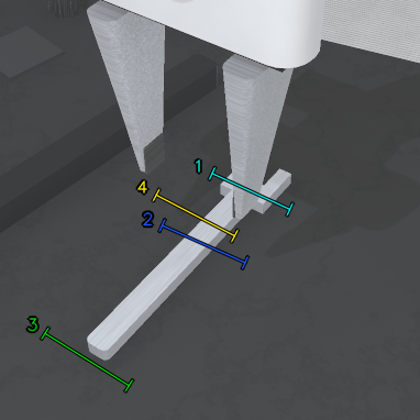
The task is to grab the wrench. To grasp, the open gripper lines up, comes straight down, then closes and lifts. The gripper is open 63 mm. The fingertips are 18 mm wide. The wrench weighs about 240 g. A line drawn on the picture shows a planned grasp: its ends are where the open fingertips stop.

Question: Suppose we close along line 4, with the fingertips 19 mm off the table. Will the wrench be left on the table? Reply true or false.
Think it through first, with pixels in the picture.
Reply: Open fingertips: (156, 195) and (234, 235)
Way in: clear.
Between the pads: nothing. They close 9 mm short of it.
Answer: true
